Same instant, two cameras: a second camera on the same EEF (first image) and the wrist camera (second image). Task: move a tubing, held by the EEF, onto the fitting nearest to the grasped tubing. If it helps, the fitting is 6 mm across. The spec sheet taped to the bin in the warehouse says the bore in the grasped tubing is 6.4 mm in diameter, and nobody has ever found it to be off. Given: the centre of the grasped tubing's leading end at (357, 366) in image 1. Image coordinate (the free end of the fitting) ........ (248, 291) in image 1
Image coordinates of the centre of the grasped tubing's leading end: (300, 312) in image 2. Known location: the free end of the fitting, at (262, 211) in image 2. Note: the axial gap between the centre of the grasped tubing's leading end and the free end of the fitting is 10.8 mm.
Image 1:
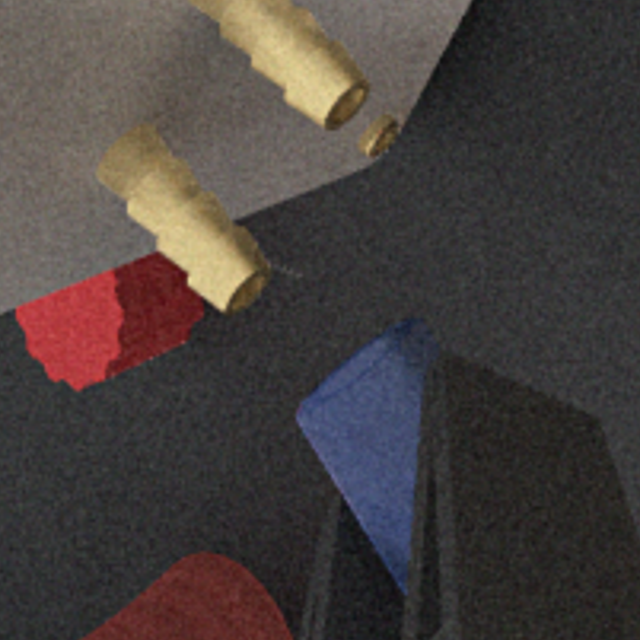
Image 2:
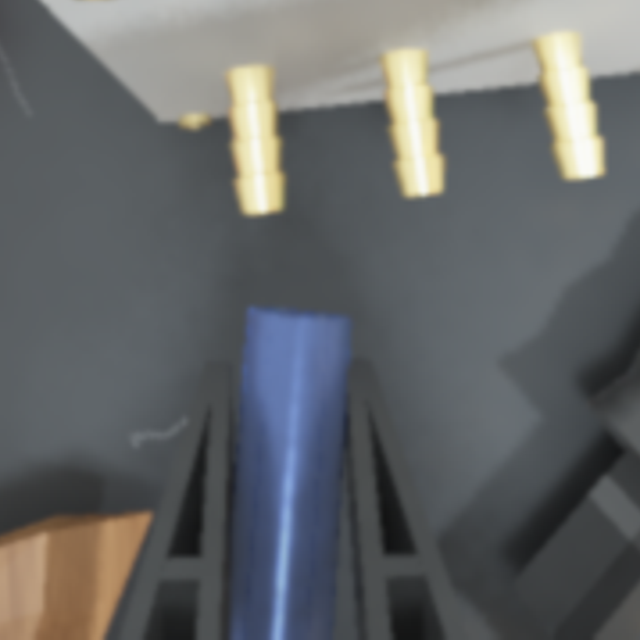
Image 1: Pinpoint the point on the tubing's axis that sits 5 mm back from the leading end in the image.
(397, 426)

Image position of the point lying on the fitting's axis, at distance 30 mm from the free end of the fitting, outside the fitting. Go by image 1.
(526, 607)

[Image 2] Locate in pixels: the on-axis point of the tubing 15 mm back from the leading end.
(288, 468)

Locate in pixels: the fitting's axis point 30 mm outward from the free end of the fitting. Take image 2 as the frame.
(292, 517)

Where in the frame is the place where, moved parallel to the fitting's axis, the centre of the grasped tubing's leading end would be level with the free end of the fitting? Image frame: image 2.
(289, 208)

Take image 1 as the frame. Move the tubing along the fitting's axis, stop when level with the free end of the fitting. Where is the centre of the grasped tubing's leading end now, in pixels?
(264, 261)

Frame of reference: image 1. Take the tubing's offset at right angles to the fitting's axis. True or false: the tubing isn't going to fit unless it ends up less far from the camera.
False

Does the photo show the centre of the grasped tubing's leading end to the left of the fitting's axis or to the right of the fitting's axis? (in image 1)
Right

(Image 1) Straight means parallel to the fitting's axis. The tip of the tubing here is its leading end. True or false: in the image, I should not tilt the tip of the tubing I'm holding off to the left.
False

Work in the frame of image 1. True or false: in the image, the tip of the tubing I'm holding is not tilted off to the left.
True

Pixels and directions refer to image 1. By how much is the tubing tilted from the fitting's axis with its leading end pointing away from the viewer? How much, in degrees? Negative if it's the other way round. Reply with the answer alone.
-7

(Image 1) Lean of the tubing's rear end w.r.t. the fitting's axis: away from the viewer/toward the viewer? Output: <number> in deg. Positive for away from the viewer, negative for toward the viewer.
7
